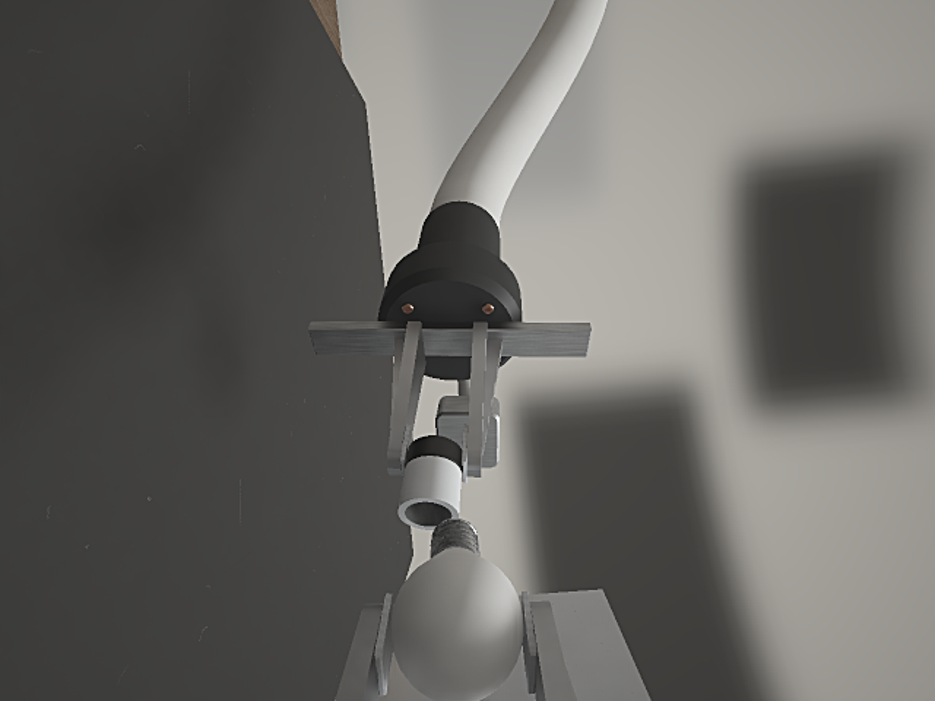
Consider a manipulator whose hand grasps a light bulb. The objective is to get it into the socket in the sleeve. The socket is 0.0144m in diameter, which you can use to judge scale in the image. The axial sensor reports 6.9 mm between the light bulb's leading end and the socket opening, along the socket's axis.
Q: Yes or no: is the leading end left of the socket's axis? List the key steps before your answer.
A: Leading end at [454, 537], socket at [428, 514]
Gap along the axis ≈ 6.9 mm
Pushed straight in, it lands at [455, 516]
Its miss has a component of 27.5 px right
Scale that way ≈ 3.27 px/mm
Offset = 27.5 / 3.27 = 8.4 mm
Answer: no
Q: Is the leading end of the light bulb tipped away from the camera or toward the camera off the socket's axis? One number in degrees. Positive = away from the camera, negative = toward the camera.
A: 27
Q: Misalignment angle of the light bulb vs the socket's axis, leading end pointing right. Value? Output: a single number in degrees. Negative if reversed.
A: -3
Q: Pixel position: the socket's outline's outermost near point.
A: [429, 502]
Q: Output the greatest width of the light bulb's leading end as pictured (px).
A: 45
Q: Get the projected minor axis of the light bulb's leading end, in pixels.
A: 39
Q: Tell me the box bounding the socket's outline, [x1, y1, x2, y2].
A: [404, 501, 451, 526]
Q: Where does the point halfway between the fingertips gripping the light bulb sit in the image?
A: [457, 610]
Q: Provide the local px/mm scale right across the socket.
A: 3.3
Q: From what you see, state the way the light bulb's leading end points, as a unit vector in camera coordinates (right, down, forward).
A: [-0.05, -0.26, 0.96]
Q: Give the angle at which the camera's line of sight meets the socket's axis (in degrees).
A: 60
